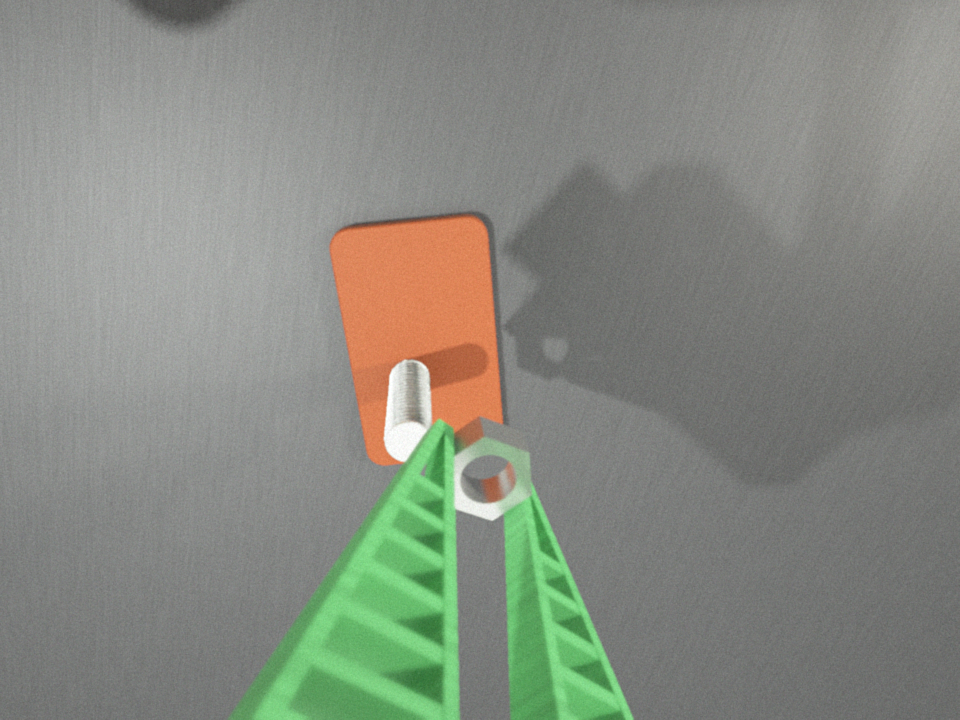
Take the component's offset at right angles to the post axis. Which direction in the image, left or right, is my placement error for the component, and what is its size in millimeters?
Right, 15 mm
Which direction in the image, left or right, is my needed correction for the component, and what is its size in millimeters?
Left, 15 mm
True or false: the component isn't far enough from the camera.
False
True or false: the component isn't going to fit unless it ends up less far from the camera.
True
